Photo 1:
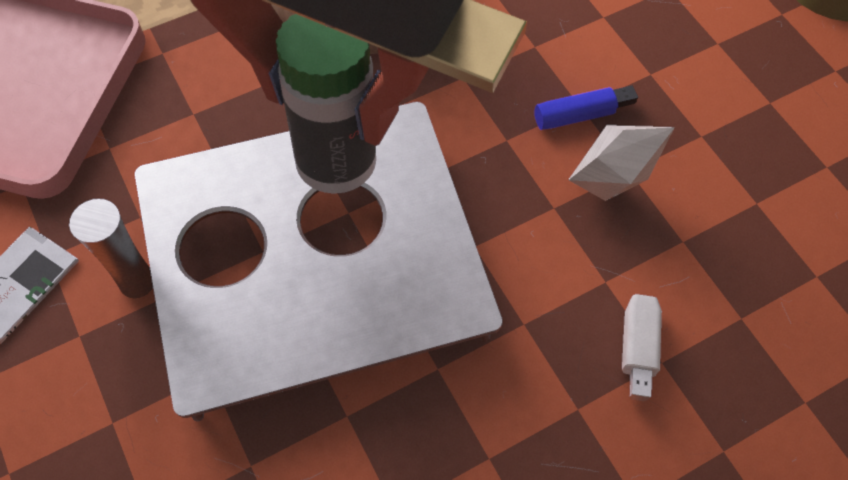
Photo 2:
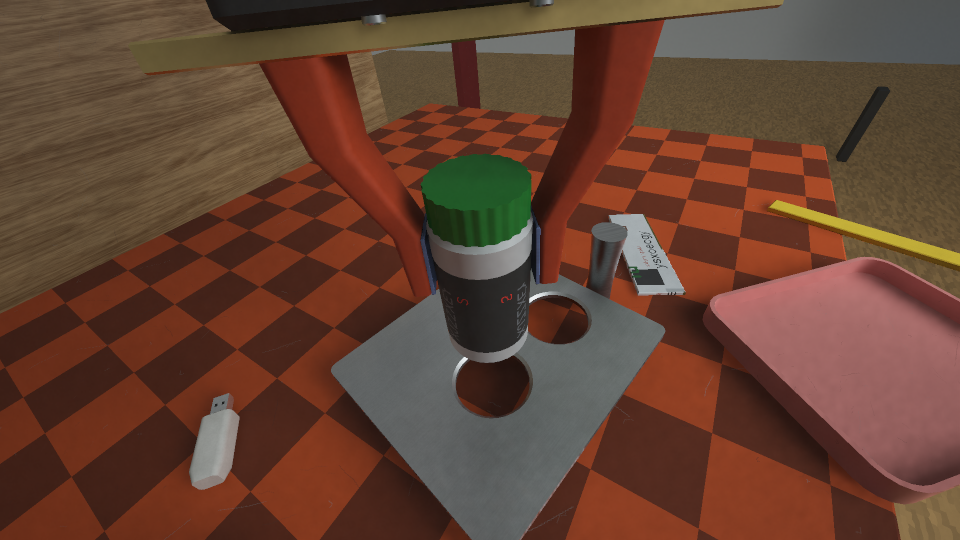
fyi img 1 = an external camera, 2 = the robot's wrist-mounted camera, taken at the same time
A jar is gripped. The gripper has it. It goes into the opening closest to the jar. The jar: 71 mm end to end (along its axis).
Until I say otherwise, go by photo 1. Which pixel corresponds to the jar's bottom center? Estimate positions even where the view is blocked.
[336, 162]
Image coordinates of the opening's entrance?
[341, 216]
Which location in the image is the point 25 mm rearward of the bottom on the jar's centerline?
[332, 124]
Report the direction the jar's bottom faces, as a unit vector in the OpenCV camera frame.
[-0.03, 0.50, 0.87]
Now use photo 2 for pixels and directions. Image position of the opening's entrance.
[492, 379]
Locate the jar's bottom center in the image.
[488, 330]
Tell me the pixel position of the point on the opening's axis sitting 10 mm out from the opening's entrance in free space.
[490, 367]
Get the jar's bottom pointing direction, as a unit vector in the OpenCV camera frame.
[0.07, 0.72, 0.69]
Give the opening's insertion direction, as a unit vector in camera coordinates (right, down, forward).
[0.08, 0.75, 0.65]
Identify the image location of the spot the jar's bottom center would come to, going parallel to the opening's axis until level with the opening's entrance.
[493, 383]
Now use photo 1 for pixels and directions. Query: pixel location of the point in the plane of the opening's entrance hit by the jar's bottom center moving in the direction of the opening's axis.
[343, 210]
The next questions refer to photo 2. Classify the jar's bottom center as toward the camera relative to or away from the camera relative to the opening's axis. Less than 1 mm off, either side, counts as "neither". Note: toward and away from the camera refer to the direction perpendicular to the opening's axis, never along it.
Toward
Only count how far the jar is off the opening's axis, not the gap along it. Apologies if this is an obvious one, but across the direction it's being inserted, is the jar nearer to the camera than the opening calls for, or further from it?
nearer
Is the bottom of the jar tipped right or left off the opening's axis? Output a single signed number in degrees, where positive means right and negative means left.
-1
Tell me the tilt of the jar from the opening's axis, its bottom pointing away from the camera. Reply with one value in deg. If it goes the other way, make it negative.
3
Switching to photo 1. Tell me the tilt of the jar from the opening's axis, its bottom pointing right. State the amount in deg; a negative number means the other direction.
-1
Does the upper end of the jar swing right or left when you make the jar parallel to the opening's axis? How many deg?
1° left
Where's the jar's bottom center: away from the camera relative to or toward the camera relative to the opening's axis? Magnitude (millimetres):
2.5 mm away
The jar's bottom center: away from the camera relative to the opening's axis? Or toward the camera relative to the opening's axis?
Away
